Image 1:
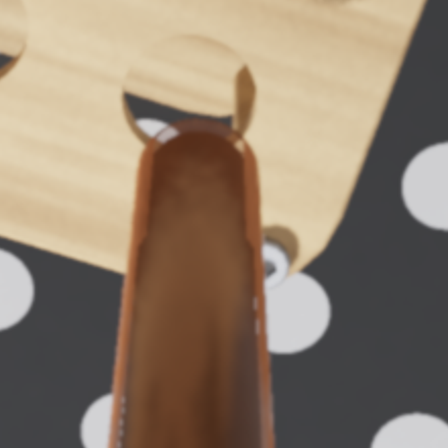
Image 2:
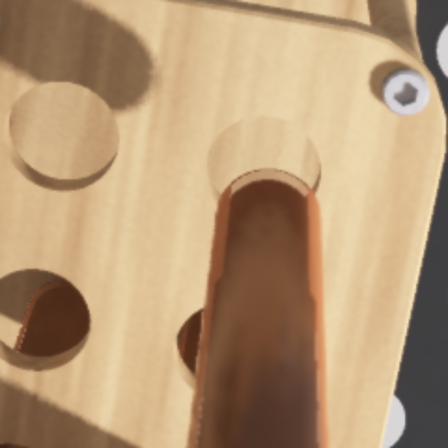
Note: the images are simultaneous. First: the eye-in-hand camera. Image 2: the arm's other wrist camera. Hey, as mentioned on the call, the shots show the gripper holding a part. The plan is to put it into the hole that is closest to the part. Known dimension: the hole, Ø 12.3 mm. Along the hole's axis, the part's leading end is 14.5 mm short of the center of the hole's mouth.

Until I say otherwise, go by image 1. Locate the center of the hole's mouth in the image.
x=189, y=98

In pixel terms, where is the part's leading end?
x=198, y=171

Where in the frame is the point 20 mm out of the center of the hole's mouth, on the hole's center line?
x=185, y=187

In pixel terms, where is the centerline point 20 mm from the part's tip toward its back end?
x=195, y=278

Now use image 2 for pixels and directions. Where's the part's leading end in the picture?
x=268, y=214

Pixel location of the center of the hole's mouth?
x=263, y=171

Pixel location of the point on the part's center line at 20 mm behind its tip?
x=264, y=304

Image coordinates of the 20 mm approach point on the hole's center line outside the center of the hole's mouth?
x=258, y=247

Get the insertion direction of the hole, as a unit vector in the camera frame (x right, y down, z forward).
[0.04, -0.28, 0.96]

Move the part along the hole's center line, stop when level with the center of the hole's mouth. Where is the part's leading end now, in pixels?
x=270, y=161

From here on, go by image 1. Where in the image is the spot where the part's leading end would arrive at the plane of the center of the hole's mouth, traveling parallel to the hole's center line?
x=199, y=108

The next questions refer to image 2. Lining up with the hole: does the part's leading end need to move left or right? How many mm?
left, 0.8 mm

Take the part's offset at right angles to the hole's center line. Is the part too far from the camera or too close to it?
Too close to the camera, by 1.1 mm.

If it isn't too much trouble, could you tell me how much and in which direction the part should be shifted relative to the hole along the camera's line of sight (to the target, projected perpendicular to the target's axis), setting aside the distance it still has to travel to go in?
1.1 mm away from the camera
